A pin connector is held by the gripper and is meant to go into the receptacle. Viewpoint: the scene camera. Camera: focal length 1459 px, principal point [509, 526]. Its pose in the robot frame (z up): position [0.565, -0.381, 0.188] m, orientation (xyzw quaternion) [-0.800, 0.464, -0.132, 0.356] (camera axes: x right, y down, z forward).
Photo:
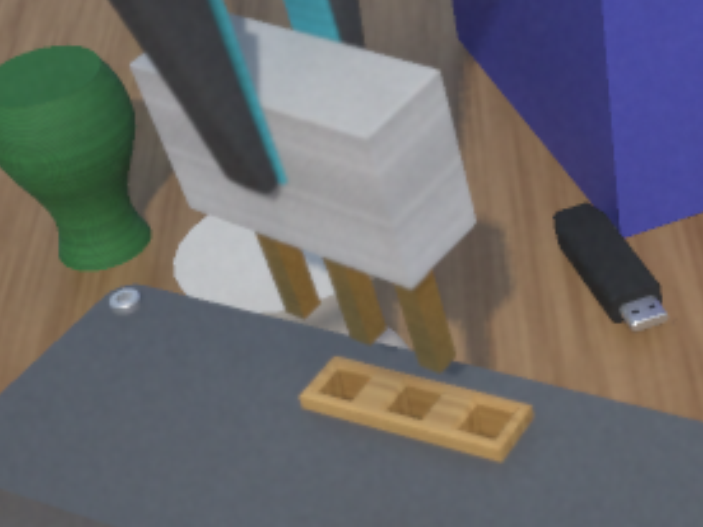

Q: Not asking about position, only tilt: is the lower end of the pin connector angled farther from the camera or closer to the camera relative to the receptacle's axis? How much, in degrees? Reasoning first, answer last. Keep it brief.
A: If it were straight, the pin connector would be seen about 53° from end-on
It's seen about 49° from end-on
Its upper end leans 53 - 49 = 4° closer to the camera, so its lower end points farther from the camera
Answer: 4 deg farther
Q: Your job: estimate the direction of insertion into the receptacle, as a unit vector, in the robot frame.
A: [0.00, 0.00, -1.00]
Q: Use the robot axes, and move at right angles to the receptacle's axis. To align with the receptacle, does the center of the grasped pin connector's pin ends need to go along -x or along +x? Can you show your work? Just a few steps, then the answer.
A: Move right ≈ 4.0 mm, along [0.69, -0.72, 0.00]
Move farther from the camera ≈ 4.5 mm, along [0.72, 0.69, 0.00]
x: 4.0 × 0.69 + 4.5 × 0.72 = 6.0 mm
Answer: +x
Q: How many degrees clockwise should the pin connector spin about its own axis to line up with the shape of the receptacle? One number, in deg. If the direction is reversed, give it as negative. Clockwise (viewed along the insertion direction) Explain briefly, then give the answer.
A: Across its lower end, its midline runs from [360, 342] to [376, 325]
Matched to the receptacle, that would run from [362, 342] to [375, 324]
So it's rolled about 9° clockwise
Answer: -9
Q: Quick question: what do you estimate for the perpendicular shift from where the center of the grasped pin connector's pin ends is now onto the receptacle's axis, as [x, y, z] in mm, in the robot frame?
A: [6.0, 0.3, 0.0]
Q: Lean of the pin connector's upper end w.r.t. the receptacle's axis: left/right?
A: Left
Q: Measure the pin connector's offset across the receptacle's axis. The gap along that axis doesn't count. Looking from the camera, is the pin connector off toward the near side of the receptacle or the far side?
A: Near side
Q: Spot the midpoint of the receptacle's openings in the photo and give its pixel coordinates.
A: [412, 398]
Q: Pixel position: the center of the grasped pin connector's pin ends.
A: [368, 333]
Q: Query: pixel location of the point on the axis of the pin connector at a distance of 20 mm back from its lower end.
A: [329, 217]
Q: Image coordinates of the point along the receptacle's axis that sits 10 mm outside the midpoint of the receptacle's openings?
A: [401, 345]
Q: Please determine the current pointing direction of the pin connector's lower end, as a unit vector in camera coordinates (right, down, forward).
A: [0.17, 0.63, 0.76]
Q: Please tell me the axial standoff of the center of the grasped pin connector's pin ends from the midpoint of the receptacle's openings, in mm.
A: 16.5
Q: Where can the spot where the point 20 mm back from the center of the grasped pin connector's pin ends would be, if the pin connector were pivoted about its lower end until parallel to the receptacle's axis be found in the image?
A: [338, 208]
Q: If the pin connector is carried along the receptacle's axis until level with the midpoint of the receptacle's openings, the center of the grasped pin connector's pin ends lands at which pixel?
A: [390, 424]
